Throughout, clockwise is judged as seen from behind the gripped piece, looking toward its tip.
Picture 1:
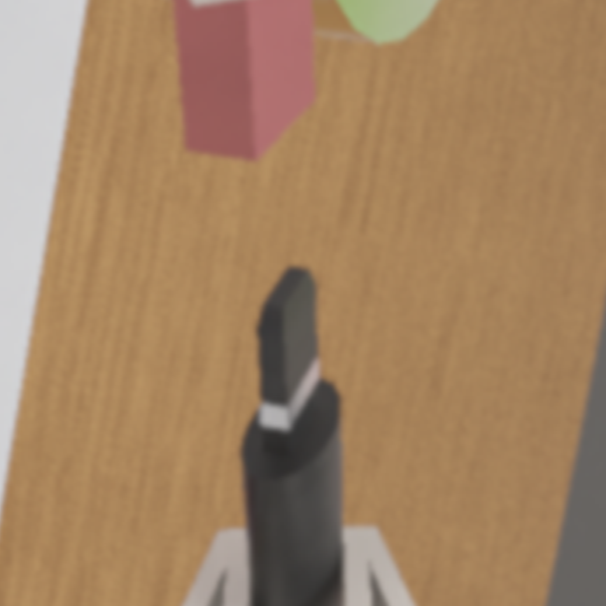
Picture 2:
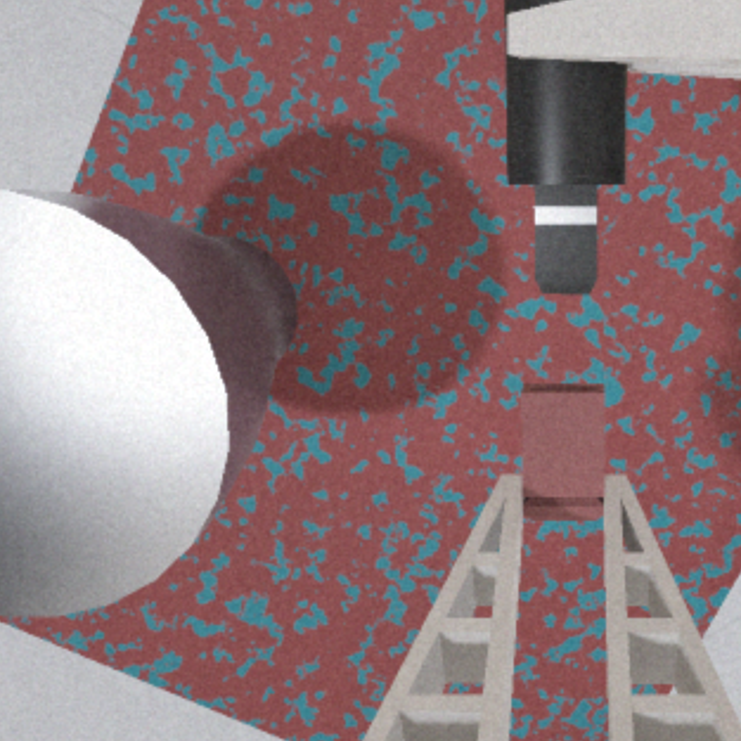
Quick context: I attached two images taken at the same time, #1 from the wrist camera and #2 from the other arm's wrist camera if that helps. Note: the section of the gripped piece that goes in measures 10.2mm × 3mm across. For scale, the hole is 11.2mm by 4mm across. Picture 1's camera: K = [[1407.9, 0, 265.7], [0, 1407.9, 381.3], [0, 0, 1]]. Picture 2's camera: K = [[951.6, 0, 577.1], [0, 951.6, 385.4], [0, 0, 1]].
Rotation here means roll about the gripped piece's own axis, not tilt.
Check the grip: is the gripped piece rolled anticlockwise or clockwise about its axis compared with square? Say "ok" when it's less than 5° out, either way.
anticlockwise
